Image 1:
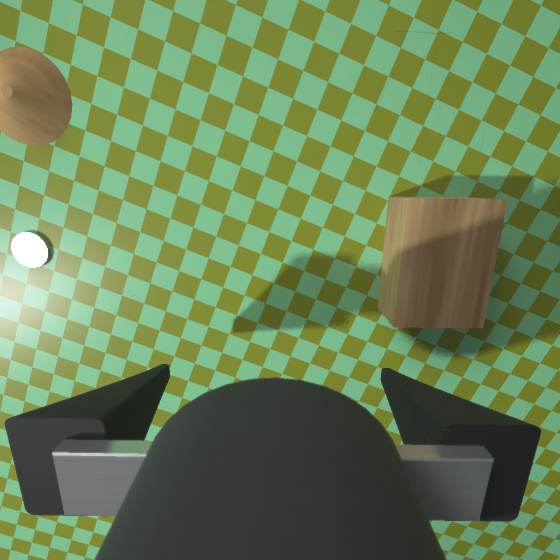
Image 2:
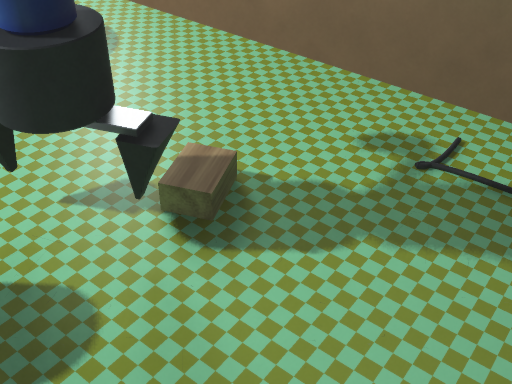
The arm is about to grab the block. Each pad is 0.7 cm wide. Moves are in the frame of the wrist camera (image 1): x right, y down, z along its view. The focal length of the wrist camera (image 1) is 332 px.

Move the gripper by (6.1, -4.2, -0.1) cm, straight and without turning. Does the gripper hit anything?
Yes

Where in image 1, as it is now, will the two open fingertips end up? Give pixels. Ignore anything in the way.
(298, 282) and (510, 286)

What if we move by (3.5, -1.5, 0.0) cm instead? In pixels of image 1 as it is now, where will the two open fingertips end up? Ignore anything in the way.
(243, 338) and (454, 341)

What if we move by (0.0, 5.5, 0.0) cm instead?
(169, 486) and (381, 489)

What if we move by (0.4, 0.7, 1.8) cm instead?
(188, 374) and (378, 377)

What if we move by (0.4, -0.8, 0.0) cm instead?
(178, 353) and (390, 357)

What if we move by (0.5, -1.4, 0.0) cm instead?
(179, 340) and (390, 343)

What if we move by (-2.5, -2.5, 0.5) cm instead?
(121, 317) and (326, 320)
